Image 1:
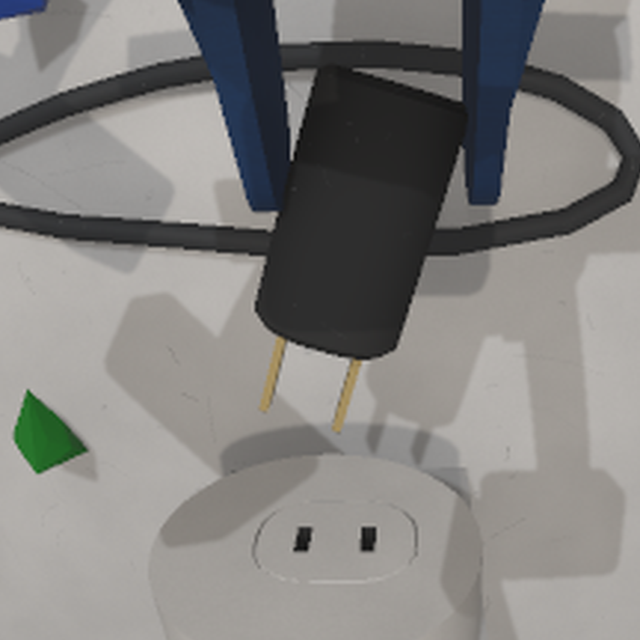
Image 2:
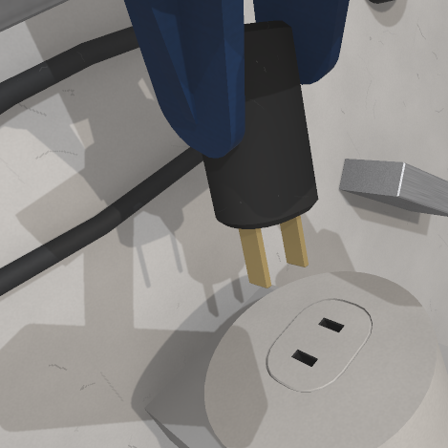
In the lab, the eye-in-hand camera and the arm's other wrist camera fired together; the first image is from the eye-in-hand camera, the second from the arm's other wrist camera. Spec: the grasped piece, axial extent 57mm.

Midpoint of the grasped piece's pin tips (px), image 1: (301, 414)
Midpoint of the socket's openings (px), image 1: (335, 539)
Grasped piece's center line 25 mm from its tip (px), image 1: (339, 278)
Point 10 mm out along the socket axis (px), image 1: (331, 497)
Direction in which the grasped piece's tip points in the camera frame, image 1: [-0.28, 0.90, 0.34]
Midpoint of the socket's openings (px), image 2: (318, 341)
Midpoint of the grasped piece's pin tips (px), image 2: (279, 274)
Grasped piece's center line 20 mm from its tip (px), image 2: (265, 196)
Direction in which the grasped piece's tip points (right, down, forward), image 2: [0.18, 0.95, 0.26]
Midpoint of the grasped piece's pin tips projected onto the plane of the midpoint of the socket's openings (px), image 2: (318, 353)
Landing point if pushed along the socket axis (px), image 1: (316, 547)

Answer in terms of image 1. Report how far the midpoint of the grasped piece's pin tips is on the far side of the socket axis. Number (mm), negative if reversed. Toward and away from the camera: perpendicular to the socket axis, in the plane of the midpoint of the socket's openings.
-2

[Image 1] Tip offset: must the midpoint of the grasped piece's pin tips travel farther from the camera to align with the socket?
Yes

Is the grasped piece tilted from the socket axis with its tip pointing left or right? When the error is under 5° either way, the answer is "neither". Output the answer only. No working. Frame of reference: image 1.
Left

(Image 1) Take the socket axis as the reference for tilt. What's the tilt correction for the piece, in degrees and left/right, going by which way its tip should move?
18.8° right

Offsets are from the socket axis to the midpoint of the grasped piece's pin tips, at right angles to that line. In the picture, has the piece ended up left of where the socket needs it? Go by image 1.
Yes

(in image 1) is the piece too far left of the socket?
yes

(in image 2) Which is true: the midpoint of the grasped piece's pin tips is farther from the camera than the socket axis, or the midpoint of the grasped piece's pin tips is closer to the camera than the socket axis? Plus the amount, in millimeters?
4 mm closer

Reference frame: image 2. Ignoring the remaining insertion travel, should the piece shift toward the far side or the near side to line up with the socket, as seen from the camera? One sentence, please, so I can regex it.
It should shift toward the far side.

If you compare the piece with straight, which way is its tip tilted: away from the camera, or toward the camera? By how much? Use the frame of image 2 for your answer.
Toward the camera, 12.4 degrees

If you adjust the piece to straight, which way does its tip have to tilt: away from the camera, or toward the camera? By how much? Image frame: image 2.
Away from the camera, 12.4 degrees
